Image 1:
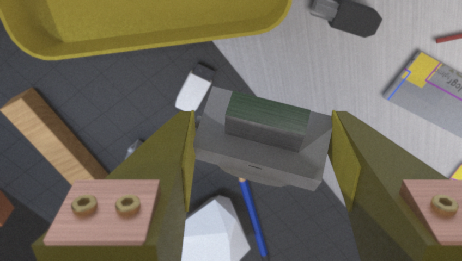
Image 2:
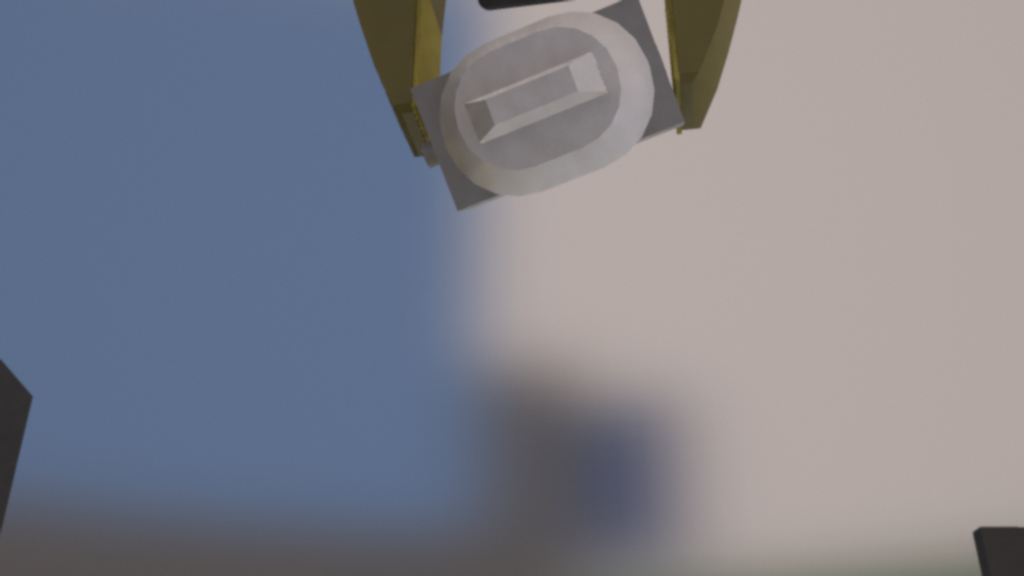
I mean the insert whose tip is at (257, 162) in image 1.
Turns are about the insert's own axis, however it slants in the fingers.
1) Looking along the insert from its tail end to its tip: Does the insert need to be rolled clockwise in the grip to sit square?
No

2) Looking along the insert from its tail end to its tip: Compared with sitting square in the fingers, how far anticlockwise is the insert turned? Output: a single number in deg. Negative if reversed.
-16
